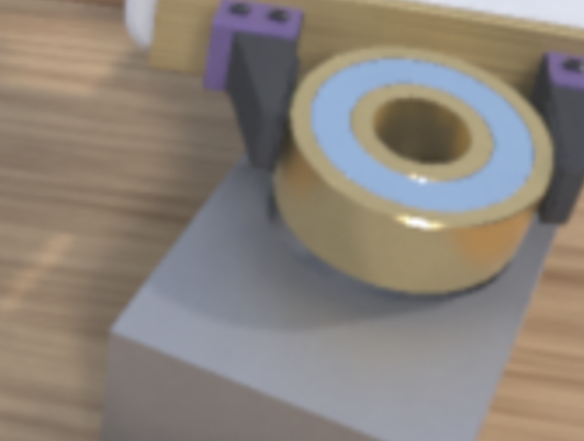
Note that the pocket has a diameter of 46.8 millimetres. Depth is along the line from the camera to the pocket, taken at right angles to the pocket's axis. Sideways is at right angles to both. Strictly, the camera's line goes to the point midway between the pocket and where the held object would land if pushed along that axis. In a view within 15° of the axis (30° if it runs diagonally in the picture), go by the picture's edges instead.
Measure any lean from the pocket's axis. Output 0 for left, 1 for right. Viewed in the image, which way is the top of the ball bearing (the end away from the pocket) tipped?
1

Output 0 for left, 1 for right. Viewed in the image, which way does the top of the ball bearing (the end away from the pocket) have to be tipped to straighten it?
0

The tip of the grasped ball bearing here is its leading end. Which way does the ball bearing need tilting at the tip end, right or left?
Right

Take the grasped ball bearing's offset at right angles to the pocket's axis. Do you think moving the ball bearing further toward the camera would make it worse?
Yes

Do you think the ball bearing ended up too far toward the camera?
Yes

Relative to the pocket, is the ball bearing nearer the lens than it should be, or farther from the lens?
Nearer

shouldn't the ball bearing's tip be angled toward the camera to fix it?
yes

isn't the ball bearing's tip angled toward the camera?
no

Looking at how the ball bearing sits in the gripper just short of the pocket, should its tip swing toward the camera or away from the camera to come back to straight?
Its tip should swing 7° toward the camera.
